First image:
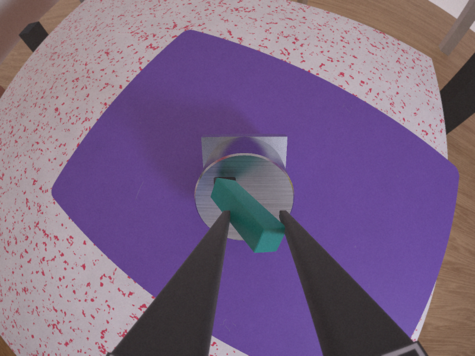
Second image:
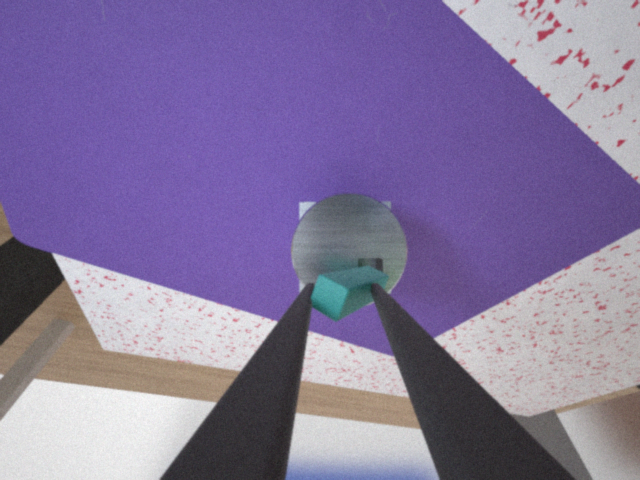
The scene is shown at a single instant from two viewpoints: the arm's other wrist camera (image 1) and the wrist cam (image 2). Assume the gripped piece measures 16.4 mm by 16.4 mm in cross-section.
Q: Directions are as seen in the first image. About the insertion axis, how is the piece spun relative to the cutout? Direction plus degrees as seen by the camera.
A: CW 21°
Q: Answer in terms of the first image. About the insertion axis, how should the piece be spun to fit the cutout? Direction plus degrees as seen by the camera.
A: CCW 21°
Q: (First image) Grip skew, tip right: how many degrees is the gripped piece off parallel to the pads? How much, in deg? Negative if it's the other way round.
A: -28
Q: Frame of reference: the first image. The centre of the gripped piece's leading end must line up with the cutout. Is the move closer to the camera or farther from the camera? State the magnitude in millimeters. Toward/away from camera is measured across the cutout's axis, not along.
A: farther, 5.5 mm
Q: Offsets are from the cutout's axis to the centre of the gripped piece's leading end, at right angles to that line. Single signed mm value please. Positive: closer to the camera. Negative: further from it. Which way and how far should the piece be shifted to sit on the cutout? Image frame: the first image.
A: -5.5
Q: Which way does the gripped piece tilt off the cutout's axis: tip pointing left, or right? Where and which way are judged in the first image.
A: left
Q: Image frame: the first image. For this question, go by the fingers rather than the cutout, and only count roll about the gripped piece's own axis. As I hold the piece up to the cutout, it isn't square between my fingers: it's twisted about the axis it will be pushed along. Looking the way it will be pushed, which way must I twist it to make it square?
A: Counterclockwise
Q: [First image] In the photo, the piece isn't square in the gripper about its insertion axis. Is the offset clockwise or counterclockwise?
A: Clockwise
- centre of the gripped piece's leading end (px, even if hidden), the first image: [222, 188]
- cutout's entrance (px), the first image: [224, 186]
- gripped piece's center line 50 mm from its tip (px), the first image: [257, 225]
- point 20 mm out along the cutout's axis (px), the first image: [222, 198]
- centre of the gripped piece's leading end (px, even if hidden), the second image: [374, 281]
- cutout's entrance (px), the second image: [370, 270]
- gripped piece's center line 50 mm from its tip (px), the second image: [341, 292]
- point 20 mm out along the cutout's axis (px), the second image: [375, 274]
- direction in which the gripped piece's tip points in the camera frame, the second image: [0.51, 0.02, 0.86]
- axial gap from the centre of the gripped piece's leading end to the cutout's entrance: 14.9 mm
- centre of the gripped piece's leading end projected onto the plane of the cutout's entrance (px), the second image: [370, 277]
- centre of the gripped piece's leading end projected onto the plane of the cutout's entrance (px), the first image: [224, 180]
